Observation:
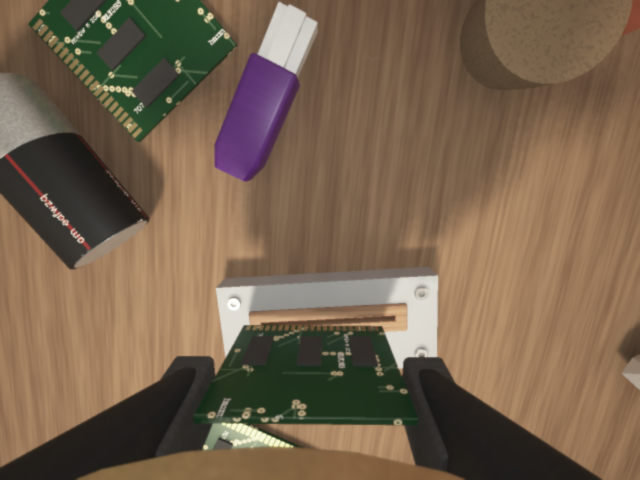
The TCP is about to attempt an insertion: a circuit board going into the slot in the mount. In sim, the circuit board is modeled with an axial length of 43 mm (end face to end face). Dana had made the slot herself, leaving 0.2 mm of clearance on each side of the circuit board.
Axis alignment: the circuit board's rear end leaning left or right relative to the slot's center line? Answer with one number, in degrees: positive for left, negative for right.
0

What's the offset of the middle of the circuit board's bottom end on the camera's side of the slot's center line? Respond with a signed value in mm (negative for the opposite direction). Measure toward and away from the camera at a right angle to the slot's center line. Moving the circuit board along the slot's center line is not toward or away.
0

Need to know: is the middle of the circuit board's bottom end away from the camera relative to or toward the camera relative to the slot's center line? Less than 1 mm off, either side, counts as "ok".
ok

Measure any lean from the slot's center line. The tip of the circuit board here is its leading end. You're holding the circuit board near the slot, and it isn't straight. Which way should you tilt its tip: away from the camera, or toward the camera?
toward

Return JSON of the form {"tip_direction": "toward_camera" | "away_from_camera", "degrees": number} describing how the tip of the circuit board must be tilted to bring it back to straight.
{"tip_direction": "toward_camera", "degrees": 3}

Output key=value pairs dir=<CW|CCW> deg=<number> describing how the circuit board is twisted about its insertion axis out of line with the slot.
dir=CW deg=4

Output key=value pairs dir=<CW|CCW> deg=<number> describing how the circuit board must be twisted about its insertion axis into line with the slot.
dir=CCW deg=4
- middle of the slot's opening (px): (328, 322)
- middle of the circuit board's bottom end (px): (312, 327)
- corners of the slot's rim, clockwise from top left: (260, 323), (395, 315), (395, 321), (261, 328)
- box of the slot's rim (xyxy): [260, 315, 395, 328]
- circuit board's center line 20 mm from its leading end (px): (310, 359)
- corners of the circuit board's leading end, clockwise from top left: (244, 324), (381, 325), (380, 330), (245, 329)
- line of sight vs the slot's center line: 26°
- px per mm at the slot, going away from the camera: 2.8
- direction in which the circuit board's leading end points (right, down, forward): [0.01, -0.17, 0.98]
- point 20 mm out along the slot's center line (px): (329, 355)
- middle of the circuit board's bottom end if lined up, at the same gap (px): (328, 327)
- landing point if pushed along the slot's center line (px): (313, 322)
